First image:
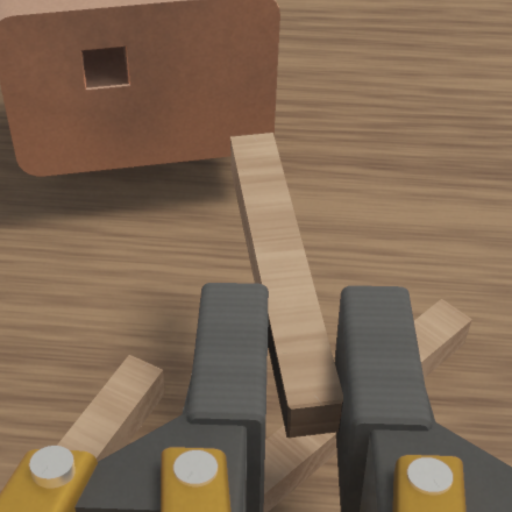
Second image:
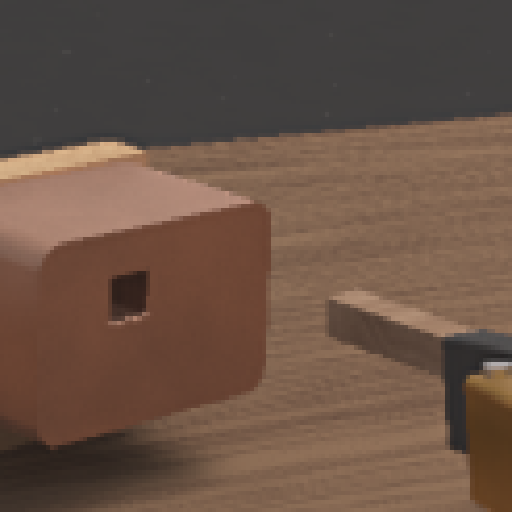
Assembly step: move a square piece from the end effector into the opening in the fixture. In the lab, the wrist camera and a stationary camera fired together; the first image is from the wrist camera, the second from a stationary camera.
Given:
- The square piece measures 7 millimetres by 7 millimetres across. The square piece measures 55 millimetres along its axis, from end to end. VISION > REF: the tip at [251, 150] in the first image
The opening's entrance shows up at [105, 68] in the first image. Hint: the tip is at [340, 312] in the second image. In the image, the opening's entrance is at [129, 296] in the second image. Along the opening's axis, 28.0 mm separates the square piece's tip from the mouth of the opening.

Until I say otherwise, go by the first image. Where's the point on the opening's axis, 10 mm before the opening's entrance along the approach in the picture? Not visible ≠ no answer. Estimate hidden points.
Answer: [110, 99]
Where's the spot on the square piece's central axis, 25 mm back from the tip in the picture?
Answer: [276, 255]
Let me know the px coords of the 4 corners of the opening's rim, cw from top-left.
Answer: [81, 51], [125, 47], [129, 84], [86, 88]
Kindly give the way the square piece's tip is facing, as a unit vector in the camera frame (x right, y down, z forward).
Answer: [-0.12, -0.74, 0.66]
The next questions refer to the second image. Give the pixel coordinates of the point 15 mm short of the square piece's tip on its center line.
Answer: [402, 334]
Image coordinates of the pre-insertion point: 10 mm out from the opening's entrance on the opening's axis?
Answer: [170, 310]
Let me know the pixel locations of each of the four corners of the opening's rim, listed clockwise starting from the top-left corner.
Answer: [112, 278], [148, 269], [147, 314], [110, 323]
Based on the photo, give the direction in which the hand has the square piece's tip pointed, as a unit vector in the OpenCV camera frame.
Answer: [-0.79, -0.24, 0.57]
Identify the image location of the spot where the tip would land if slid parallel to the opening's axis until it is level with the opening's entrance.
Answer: [226, 274]
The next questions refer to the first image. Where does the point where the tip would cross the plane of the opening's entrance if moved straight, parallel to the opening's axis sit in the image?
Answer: [224, 57]
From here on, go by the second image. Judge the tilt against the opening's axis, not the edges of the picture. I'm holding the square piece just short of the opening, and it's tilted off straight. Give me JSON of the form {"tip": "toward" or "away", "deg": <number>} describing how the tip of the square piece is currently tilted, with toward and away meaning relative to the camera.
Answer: {"tip": "away", "deg": 2}
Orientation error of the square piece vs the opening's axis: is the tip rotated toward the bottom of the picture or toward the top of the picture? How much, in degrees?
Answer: 1 degree up
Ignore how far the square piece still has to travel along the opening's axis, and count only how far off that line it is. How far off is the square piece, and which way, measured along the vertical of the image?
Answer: 9 mm toward the top
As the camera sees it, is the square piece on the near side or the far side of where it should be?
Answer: the far side
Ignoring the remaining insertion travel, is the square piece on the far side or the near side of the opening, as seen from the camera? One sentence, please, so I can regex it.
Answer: It is on the far side.
